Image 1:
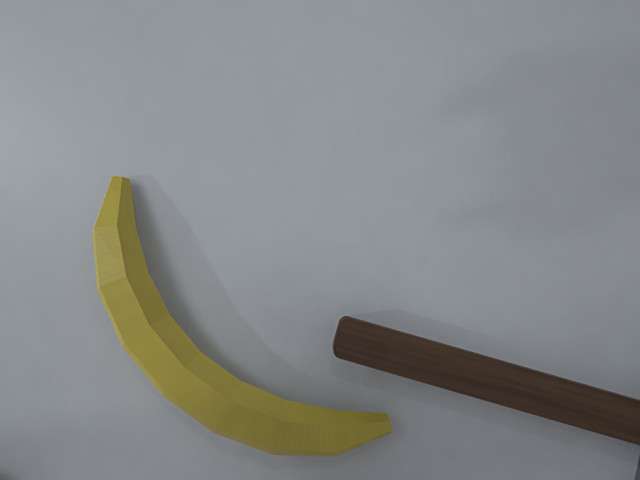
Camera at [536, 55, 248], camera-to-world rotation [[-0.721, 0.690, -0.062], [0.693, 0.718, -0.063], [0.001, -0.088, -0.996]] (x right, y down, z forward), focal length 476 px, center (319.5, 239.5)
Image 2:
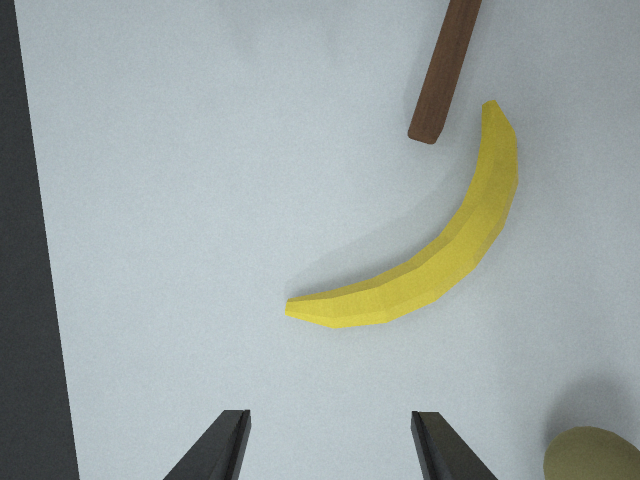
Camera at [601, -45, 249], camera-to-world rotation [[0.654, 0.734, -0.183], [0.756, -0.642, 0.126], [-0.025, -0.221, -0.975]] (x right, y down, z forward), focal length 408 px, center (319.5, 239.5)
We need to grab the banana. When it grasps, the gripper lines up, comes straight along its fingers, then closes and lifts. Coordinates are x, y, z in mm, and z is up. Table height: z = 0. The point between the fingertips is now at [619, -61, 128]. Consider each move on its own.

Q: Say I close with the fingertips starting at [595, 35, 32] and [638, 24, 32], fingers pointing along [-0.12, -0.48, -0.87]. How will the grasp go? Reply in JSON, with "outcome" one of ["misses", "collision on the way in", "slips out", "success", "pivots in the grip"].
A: {"outcome": "misses"}

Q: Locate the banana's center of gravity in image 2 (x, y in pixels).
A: [440, 238]

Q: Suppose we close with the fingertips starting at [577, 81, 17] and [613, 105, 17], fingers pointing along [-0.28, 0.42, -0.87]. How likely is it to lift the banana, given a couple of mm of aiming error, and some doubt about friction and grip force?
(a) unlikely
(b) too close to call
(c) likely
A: b

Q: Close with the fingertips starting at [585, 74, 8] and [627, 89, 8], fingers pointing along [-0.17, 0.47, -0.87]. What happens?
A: It's held firmly, and lifts cleanly.

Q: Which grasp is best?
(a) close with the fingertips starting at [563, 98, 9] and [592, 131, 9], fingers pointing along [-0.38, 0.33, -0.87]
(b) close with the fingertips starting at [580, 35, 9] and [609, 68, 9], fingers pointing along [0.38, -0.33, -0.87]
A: (a)

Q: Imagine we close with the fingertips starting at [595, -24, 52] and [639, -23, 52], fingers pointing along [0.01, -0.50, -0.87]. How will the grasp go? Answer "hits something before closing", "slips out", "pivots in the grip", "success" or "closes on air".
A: closes on air

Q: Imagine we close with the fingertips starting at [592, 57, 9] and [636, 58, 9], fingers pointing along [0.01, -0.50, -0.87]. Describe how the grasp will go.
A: It's held firmly, and lifts cleanly.

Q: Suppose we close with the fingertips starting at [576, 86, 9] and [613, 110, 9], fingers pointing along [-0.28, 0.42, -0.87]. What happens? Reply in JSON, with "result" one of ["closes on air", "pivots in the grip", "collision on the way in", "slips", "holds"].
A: {"result": "holds"}

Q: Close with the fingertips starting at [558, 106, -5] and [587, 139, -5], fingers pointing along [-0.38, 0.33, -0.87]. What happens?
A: A finger hits the table on the way in.
